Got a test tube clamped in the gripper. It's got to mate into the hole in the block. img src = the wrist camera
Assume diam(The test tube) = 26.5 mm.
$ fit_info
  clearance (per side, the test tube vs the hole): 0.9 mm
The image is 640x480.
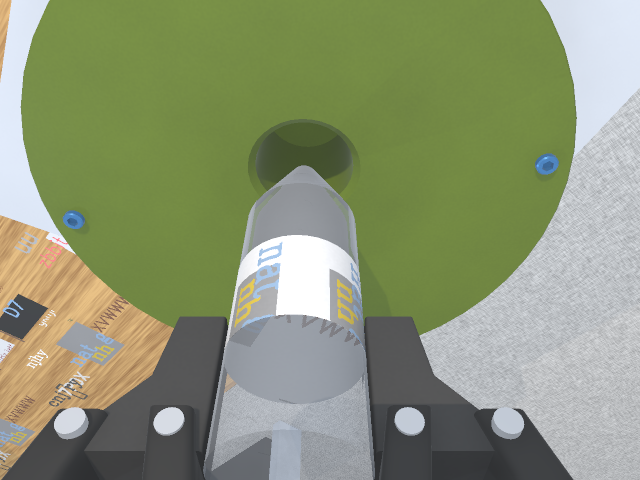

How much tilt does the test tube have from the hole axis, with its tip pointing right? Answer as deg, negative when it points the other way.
0

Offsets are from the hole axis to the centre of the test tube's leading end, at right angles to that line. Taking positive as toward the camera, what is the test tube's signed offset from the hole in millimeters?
+0.8 mm

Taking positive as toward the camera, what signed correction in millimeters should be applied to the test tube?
-0.8 mm

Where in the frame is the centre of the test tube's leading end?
(304, 175)

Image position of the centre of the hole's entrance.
(304, 170)

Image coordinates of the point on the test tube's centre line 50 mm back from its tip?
(297, 306)

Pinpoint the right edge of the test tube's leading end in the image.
(315, 176)

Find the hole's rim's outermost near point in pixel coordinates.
(306, 125)

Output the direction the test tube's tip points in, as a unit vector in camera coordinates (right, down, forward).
[0.00, -0.64, 0.77]

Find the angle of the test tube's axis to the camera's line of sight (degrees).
33°

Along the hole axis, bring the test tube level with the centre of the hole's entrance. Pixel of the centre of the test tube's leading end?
(304, 168)

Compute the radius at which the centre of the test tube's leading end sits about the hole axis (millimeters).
0.8 mm
